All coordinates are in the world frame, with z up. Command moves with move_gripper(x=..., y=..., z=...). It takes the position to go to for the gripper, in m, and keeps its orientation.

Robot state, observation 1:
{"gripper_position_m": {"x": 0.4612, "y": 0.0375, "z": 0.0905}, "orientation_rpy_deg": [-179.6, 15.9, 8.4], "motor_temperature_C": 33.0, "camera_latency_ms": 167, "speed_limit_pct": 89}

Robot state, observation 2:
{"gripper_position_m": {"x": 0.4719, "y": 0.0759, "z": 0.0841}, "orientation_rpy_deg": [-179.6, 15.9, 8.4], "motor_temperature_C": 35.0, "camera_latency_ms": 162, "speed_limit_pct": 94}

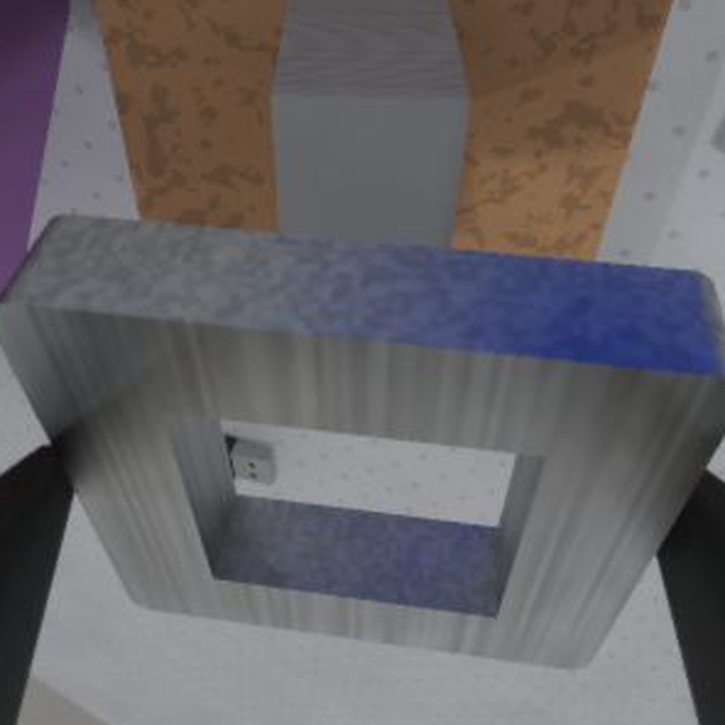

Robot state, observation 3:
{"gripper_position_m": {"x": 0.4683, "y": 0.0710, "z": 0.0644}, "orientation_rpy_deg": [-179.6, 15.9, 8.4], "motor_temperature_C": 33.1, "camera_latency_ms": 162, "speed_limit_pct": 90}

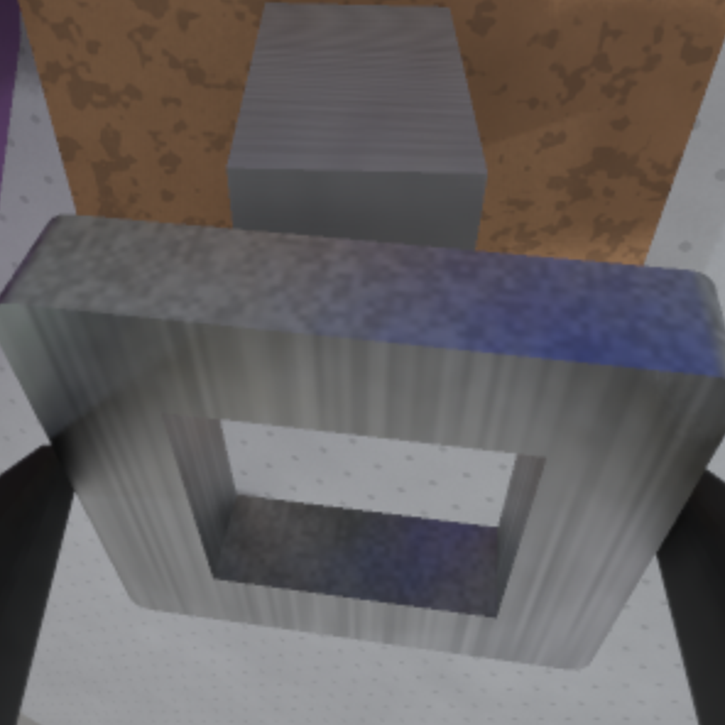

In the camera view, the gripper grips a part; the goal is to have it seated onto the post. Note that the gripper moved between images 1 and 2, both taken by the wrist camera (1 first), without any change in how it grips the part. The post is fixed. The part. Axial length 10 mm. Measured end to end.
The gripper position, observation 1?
{"x": 0.4612, "y": 0.0375, "z": 0.0905}

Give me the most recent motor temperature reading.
33.1 C
